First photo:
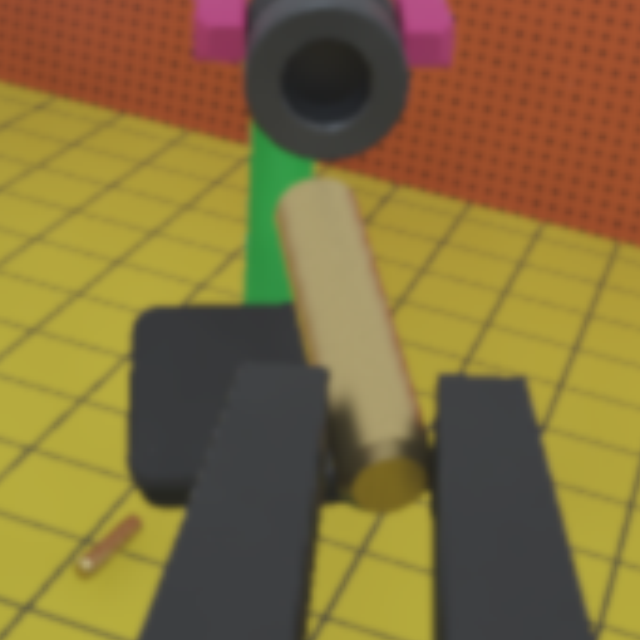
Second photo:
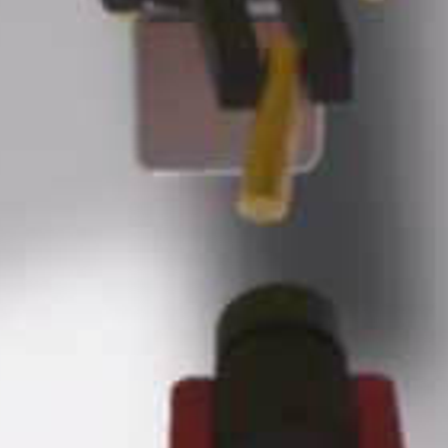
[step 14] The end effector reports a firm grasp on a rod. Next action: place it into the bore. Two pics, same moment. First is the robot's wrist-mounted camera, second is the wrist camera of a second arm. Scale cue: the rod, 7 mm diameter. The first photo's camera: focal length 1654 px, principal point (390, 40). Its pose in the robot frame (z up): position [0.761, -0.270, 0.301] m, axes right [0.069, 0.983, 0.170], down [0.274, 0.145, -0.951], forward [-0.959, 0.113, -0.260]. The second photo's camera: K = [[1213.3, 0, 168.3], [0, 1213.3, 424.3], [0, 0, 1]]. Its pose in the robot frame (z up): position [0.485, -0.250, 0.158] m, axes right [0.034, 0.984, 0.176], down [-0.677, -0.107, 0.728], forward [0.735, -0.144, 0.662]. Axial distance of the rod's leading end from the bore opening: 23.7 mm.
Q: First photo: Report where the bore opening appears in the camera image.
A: (326, 84)
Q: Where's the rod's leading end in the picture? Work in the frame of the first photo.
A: (315, 206)
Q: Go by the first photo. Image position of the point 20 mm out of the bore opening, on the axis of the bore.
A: (334, 155)
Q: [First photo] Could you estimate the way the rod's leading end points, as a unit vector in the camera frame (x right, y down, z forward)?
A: [-0.20, -0.50, 0.84]
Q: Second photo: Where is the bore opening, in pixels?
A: (279, 333)
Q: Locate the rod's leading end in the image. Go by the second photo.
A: (261, 209)
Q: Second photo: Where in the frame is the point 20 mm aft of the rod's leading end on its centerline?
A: (277, 110)
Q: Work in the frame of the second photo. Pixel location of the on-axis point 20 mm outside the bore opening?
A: (274, 243)
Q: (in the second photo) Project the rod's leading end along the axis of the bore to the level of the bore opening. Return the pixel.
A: (266, 313)
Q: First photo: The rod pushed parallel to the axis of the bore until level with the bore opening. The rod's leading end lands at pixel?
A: (309, 115)
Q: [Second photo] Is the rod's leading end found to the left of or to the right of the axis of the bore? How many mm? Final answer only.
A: 1.5 mm left
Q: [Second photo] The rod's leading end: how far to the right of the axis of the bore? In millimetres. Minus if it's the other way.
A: -1.5
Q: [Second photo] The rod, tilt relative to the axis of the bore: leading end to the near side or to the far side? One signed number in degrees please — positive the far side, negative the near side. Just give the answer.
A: 13
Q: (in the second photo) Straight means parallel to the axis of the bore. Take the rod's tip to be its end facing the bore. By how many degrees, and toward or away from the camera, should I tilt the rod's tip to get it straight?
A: 13 degrees, toward the camera.
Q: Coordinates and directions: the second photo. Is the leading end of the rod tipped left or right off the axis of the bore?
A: left
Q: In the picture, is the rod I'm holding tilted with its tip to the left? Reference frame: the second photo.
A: Yes
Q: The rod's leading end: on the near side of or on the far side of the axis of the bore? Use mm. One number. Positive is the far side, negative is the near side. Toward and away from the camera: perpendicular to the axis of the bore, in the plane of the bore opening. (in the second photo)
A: -3.3
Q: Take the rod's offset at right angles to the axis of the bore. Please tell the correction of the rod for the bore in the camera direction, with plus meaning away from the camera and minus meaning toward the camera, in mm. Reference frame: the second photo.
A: +3.3 mm
